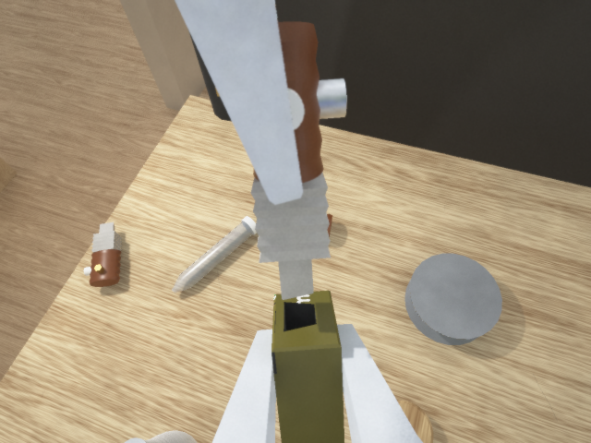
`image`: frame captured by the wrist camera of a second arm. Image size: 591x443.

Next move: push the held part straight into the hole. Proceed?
Yes. It's lined up and straight, so guide it straight in.
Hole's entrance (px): (299, 314)
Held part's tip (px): (297, 286)
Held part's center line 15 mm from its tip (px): (294, 246)
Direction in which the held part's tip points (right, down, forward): [0.07, 0.93, 0.36]
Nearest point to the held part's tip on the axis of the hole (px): (297, 286)
